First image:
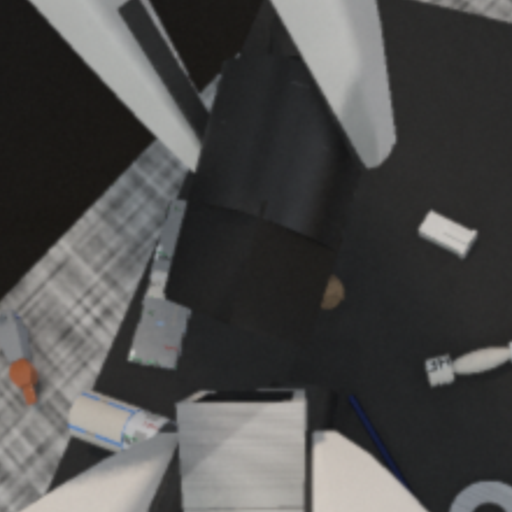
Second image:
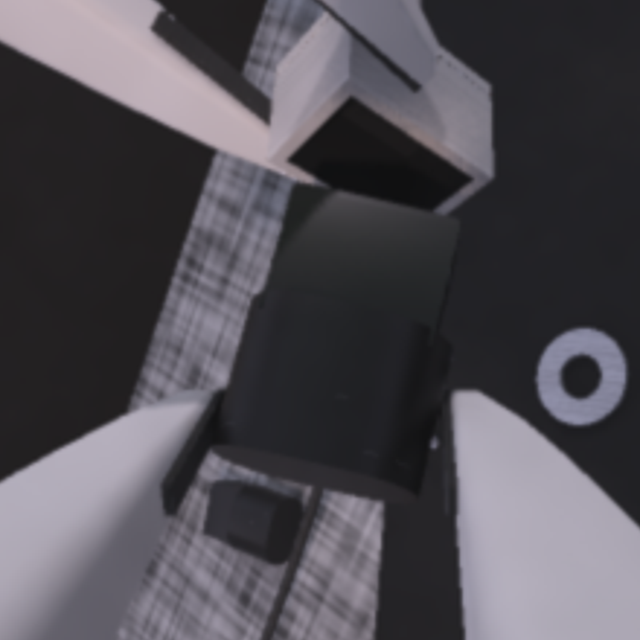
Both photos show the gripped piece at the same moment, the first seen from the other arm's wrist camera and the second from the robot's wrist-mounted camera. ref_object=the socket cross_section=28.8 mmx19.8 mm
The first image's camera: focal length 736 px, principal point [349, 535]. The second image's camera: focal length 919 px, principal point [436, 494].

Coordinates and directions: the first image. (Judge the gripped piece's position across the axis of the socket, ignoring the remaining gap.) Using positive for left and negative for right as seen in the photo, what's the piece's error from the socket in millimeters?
+2.4 mm
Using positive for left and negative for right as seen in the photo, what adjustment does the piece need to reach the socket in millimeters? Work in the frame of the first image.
-2.4 mm
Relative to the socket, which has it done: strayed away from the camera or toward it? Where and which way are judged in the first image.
toward
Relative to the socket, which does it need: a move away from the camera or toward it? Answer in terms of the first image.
away
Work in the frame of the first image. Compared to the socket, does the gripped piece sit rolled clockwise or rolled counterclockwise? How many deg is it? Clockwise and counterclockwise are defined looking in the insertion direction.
counterclockwise, 38 degrees
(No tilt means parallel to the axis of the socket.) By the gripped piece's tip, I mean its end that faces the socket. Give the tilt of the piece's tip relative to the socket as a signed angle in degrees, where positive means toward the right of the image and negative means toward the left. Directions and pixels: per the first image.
-19°
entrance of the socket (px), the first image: [247, 396]
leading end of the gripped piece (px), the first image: [233, 323]
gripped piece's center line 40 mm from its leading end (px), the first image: [291, 121]
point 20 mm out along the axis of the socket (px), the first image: [243, 299]
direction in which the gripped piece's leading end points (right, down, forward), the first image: [-0.32, 0.92, 0.24]
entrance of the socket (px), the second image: [381, 169]
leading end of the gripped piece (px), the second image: [379, 224]
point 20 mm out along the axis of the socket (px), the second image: [378, 257]
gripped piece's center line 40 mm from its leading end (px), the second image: [323, 443]
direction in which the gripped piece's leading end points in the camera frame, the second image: [0.22, -0.96, 0.17]
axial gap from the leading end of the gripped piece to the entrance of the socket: 15.1 mm
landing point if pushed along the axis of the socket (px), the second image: [381, 158]
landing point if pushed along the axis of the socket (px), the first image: [236, 397]
